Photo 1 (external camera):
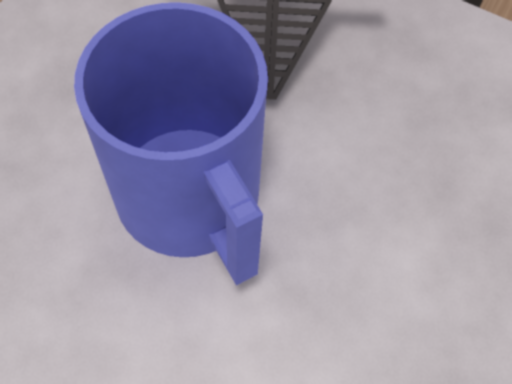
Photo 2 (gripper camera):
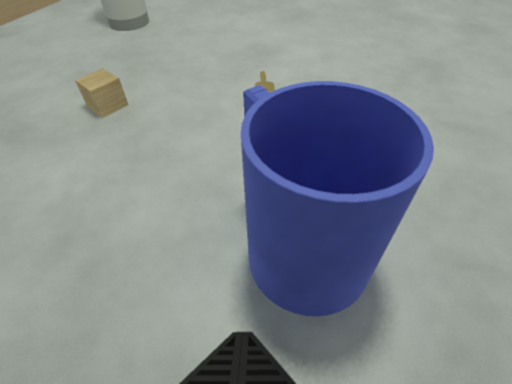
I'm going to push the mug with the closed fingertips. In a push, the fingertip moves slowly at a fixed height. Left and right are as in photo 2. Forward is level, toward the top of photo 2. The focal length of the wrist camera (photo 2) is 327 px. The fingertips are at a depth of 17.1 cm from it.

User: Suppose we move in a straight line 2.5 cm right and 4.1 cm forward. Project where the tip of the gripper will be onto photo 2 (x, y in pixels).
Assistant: (285, 271)

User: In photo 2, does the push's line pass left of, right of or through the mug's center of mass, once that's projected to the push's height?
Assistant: Through it

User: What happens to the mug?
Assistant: It slides along with almost no turn.

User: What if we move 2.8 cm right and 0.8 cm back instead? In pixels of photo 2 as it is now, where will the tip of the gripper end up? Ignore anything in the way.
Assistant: (297, 359)
